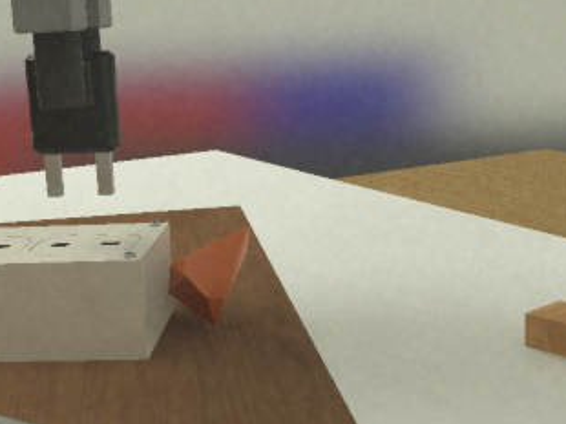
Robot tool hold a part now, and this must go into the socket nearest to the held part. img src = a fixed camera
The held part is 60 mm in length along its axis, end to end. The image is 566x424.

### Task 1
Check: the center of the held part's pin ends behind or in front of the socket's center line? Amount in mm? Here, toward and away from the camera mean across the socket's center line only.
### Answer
Unclear from this view: probably between 2.0 mm in front and 13.0 mm behind. A closer look or another angle would help.
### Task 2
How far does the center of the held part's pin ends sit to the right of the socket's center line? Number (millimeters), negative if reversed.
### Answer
0.0
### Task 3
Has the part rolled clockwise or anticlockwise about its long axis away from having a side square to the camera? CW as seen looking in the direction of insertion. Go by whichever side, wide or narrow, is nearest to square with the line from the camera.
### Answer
clockwise
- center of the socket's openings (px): (85, 244)
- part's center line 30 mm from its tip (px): (75, 125)
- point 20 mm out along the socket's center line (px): (81, 198)
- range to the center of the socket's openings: 41.8 cm
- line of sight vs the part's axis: 80 degrees
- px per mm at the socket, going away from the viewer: 0.5
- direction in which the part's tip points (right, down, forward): [0.05, 0.98, 0.18]
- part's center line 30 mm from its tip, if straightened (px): (75, 125)
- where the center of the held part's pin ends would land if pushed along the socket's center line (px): (85, 244)
